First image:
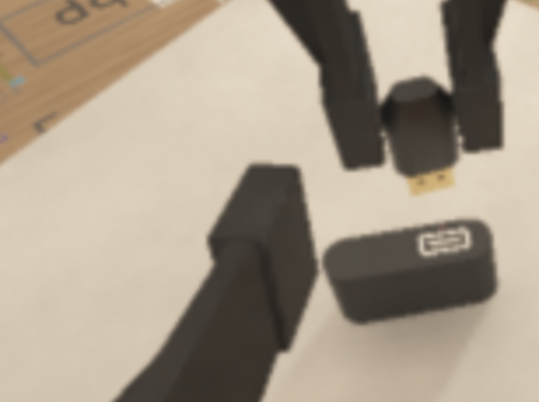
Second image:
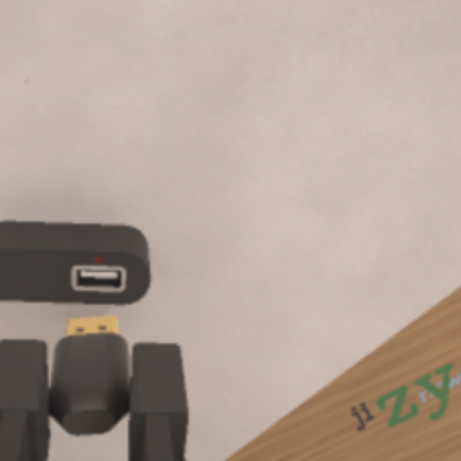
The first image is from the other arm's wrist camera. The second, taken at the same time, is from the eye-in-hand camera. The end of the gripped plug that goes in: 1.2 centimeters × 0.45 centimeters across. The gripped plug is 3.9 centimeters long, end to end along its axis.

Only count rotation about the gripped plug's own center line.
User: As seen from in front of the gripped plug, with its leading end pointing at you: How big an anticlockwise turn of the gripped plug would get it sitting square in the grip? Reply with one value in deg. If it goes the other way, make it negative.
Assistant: 7
